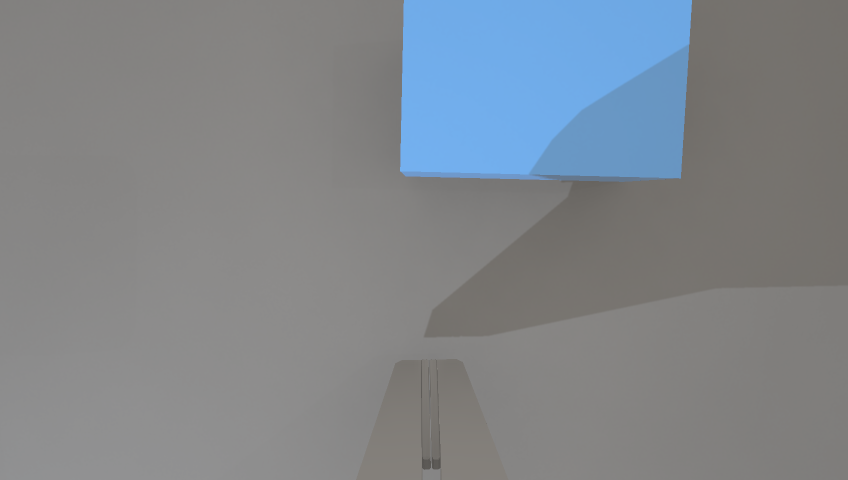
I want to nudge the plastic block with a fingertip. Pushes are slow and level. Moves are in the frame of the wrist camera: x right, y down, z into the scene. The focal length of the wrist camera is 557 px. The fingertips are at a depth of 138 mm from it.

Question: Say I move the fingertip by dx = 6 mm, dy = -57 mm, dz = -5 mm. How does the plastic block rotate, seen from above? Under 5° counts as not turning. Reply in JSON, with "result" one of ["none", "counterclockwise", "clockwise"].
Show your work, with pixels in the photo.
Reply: The push goes from [429, 364] to [452, 130].
In the photo, it goes mostly up.
The center of mass is at [528, 100]. Projected to the push's height, it's at [522, 106].
The push's line passes left of the center of mass.
Pushing up, left of the center of mass, turns it clockwise.
Answer: {"result": "clockwise"}
